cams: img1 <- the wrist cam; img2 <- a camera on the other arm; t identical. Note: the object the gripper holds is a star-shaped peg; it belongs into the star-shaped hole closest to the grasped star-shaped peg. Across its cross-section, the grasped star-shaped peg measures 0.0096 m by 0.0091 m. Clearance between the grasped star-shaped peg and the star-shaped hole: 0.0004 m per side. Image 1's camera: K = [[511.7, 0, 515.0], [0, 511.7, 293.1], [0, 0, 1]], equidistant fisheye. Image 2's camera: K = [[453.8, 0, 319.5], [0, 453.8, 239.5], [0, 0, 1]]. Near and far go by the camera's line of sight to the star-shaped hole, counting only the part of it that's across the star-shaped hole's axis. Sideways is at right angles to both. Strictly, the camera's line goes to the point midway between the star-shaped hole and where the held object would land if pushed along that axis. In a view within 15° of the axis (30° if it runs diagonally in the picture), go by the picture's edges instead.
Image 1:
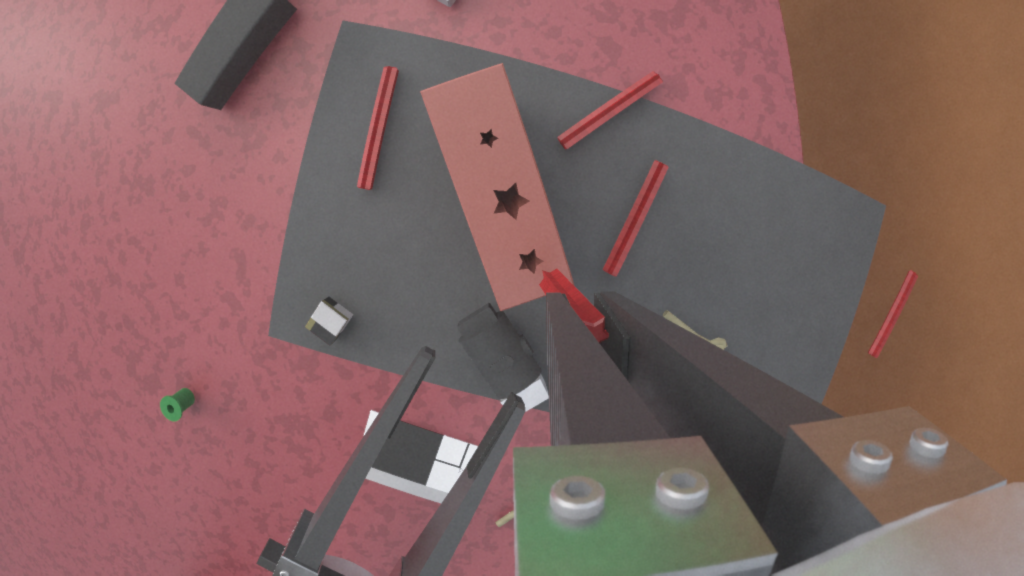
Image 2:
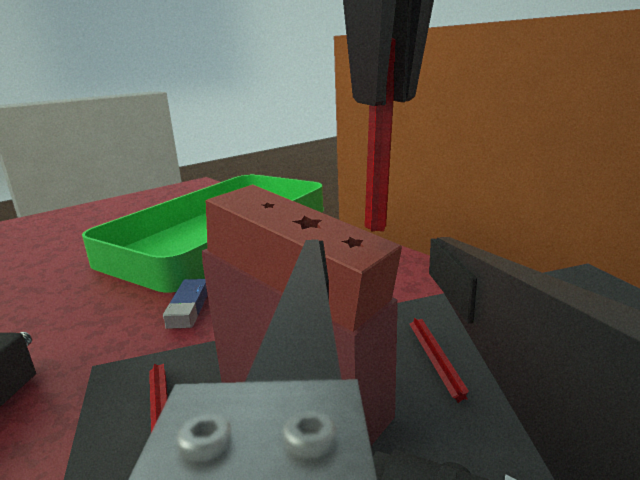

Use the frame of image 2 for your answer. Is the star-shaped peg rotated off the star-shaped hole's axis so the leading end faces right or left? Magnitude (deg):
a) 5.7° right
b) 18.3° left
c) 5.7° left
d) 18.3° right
a

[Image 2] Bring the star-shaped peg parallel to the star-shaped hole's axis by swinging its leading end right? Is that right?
No

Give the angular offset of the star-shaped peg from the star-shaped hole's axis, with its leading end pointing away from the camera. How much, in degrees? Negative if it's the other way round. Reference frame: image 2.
-5.5

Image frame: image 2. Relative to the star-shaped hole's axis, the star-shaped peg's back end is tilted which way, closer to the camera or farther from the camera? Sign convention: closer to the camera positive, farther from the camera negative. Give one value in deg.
-5.5

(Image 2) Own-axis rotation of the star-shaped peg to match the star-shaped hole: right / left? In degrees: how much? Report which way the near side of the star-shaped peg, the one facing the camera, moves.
12.6° right
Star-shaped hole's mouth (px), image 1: [530, 261]
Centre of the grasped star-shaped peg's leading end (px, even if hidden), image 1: [550, 279]
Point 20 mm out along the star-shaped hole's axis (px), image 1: [536, 277]
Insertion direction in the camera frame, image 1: [-0.09, -0.35, 0.93]
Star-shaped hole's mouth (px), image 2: [353, 242]
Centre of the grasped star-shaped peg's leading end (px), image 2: [375, 229]
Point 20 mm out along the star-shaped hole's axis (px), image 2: [359, 200]
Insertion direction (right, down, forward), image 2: [-0.08, 0.88, 0.47]
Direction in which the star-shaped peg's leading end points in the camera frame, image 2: [0.00, 0.93, 0.37]
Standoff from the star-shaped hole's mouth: 7.5 mm
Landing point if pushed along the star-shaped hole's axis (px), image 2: [373, 244]
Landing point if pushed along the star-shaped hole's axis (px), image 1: [547, 273]

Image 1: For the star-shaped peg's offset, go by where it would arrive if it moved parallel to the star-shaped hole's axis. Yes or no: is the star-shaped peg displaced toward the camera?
No

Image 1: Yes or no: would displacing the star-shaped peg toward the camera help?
Yes
